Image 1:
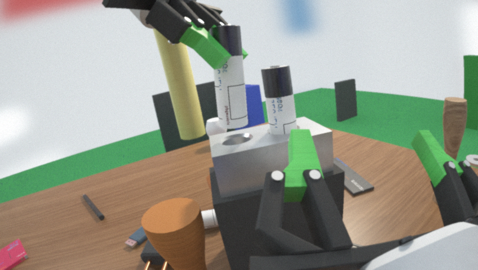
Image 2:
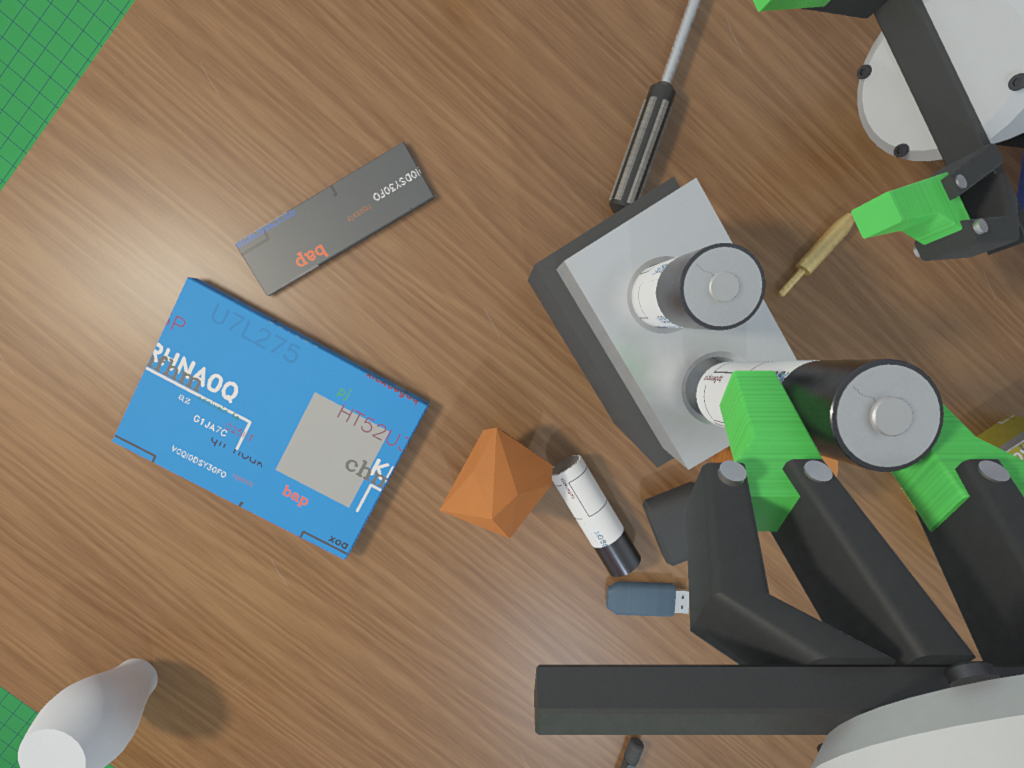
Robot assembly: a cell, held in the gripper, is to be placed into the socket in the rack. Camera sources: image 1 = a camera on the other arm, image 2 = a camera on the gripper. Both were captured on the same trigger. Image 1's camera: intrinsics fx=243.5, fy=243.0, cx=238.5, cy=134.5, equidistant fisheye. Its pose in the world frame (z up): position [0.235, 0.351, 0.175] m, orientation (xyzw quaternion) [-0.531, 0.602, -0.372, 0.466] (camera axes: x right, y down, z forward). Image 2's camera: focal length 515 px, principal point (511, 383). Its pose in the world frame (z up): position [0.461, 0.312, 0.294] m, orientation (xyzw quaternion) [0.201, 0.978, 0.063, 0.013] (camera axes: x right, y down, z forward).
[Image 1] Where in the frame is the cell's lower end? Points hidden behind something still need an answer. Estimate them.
(233, 124)
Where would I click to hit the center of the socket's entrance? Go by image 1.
(235, 139)
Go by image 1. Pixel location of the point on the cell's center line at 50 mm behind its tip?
(227, 55)
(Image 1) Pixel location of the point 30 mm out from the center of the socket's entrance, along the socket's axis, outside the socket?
(228, 99)
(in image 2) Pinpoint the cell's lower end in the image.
(728, 394)
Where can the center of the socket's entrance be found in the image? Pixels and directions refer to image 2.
(718, 388)
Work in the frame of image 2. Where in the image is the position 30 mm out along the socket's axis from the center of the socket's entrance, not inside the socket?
(761, 403)
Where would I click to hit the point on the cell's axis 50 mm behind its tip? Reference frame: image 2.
(823, 407)
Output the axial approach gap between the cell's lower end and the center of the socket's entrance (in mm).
10.8 mm
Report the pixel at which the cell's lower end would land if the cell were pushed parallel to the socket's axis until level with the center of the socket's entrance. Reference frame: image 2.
(715, 389)
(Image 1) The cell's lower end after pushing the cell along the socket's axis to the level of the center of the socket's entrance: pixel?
(236, 138)
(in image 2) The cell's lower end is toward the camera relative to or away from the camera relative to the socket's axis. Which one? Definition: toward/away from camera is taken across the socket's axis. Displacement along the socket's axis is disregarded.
toward
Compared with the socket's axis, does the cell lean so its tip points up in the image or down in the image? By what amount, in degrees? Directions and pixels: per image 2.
down, 5°
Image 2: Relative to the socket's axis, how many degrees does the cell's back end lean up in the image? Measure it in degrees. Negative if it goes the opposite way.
5
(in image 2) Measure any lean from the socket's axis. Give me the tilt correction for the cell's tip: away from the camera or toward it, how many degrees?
Toward the camera, 2°
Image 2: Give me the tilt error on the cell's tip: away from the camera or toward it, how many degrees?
Away from the camera, 2°
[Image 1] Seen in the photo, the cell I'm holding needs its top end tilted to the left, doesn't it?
Yes
